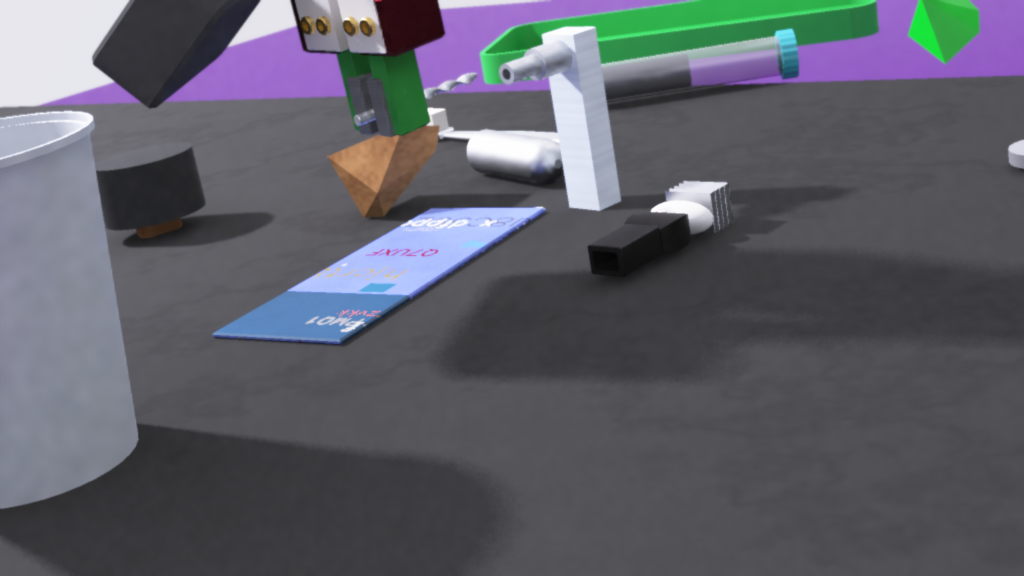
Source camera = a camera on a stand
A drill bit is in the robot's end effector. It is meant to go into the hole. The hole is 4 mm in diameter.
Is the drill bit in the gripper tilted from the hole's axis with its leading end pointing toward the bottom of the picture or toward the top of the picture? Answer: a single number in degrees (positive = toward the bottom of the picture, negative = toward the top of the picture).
-2

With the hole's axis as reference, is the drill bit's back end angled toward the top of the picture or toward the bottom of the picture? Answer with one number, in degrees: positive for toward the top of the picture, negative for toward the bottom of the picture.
-2
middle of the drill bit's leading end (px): (474, 76)
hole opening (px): (506, 74)
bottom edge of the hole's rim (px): (508, 79)
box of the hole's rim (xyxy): [502, 68, 510, 79]
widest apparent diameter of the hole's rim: 12 px
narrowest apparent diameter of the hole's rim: 8 px
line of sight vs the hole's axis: 48 degrees
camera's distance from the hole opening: 48.2 cm
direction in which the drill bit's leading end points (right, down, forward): [0.71, -0.36, 0.61]
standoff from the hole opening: 14.1 mm
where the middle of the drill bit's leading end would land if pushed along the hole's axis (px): (504, 66)
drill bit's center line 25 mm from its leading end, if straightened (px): (418, 95)
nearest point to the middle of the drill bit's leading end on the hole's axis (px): (476, 84)
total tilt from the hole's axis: 2 degrees
